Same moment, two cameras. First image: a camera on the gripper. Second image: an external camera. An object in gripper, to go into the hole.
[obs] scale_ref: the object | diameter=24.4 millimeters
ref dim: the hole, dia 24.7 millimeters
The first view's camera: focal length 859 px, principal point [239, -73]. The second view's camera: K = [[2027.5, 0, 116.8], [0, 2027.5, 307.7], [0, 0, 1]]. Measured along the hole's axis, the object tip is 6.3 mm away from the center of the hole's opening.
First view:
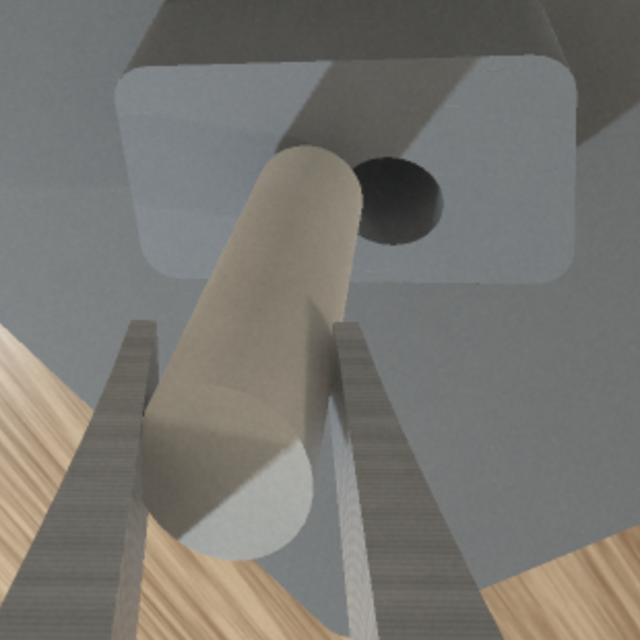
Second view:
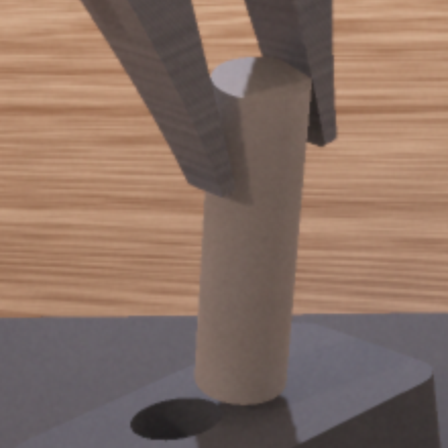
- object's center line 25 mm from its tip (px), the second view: [246, 298]
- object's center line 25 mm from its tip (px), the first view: [292, 248]
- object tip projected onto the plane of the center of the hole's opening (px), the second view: [243, 400]
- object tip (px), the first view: [308, 197]
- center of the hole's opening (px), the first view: [389, 202]
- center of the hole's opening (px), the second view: [176, 418]
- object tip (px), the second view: [240, 378]
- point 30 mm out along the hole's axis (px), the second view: [160, 315]
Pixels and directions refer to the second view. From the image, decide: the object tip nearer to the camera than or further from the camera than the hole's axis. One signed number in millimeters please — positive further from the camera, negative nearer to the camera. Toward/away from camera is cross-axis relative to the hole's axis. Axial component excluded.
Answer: +5.4
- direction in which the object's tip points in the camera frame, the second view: [-0.03, 0.85, 0.53]
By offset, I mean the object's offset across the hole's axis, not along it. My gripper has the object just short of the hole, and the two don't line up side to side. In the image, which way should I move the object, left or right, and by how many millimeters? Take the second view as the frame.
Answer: Left, 18.3 mm
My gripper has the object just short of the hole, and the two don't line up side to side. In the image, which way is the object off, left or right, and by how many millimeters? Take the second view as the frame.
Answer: Right, 18.3 mm
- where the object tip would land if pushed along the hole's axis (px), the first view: [310, 180]
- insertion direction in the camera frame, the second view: [0.15, 0.91, 0.38]
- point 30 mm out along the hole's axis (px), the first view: [392, 295]
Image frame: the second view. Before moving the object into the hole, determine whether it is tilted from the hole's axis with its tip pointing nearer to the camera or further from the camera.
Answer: further
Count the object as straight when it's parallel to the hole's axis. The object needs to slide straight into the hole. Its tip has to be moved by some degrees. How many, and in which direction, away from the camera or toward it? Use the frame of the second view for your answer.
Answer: 9.7 degrees, toward the camera.
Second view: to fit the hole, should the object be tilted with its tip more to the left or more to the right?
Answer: right
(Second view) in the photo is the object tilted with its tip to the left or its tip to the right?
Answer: left
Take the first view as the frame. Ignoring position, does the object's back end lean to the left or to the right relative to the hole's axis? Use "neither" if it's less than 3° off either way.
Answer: left
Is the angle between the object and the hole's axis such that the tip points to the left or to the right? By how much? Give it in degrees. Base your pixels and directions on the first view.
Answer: 3.8° right
